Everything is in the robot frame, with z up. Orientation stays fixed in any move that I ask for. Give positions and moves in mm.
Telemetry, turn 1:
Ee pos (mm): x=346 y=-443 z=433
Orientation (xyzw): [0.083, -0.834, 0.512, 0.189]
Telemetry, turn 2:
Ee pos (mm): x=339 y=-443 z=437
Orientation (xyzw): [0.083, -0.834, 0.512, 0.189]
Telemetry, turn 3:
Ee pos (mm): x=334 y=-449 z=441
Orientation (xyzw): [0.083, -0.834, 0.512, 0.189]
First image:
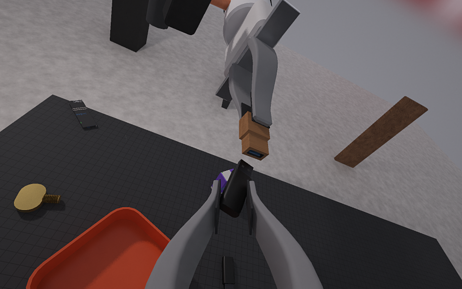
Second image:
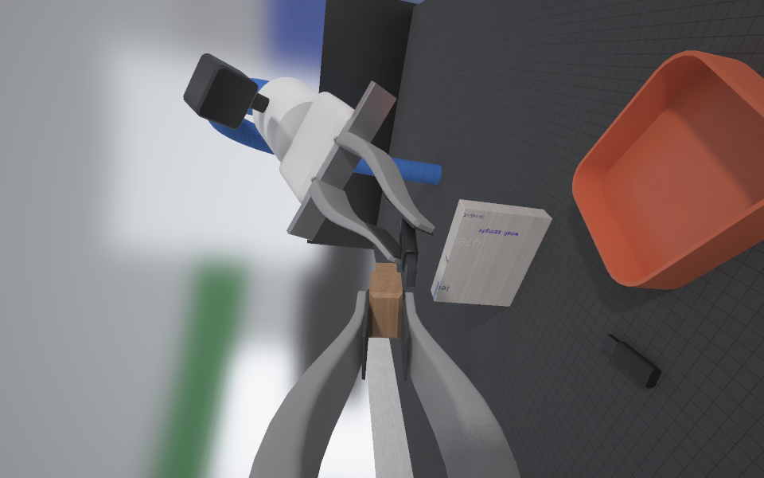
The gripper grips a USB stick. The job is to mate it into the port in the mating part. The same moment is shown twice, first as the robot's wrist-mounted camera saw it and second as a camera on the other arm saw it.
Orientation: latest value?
[0.083, -0.834, 0.512, 0.189]
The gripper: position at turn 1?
x=346 y=-443 z=433
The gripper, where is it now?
x=334 y=-449 z=441
